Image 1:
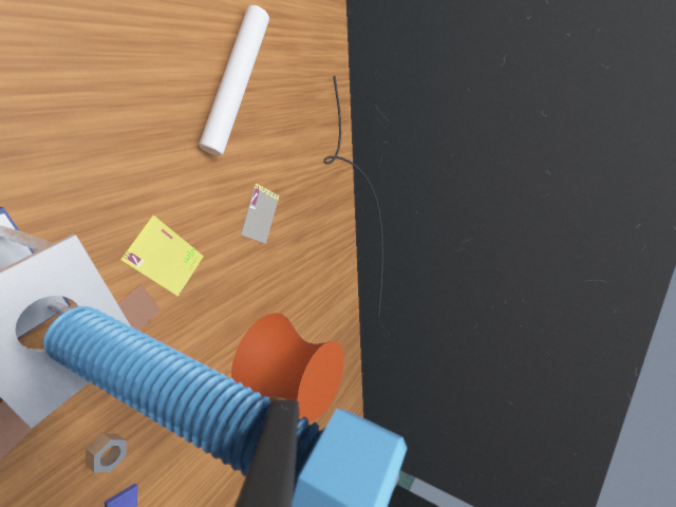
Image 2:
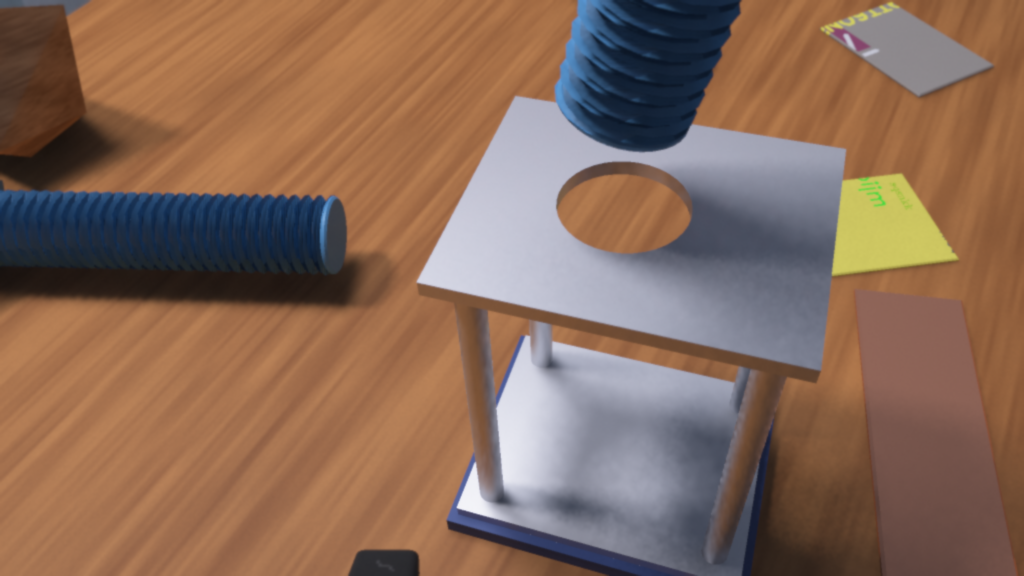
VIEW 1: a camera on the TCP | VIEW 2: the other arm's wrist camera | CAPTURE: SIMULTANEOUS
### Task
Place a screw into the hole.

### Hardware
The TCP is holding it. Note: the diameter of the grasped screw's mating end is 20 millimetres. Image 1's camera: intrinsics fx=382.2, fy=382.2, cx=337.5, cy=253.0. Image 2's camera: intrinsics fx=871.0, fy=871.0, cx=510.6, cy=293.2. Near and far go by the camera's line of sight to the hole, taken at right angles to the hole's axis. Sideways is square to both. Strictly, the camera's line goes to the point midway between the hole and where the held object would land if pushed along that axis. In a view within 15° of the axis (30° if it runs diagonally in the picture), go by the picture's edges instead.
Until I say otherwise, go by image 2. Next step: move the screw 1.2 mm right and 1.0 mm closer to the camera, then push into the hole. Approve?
Not yet. Tilt the screw's back end 13 degrees left and 2 degrees closer to the camera, pivoting on its tip. Then make that move, and guide it straight in.
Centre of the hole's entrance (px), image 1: (50, 323)
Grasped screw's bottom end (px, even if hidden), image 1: (73, 332)
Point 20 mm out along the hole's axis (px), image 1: (77, 339)
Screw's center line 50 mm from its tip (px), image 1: (184, 394)
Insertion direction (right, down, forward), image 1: [-0.84, -0.17, 0.51]
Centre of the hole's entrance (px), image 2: (623, 204)
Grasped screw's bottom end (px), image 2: (622, 110)
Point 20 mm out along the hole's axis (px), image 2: (632, 95)
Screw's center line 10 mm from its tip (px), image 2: (643, 48)
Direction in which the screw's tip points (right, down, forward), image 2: [-0.19, 0.66, 0.73]
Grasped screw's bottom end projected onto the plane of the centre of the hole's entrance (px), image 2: (616, 200)
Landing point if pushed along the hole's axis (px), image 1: (50, 319)
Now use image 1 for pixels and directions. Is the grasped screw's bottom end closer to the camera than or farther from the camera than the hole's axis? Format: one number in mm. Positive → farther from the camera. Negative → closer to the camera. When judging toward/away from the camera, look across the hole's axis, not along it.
-1.1
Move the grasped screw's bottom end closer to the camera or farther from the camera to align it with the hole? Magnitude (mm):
Farther, 1.1 mm
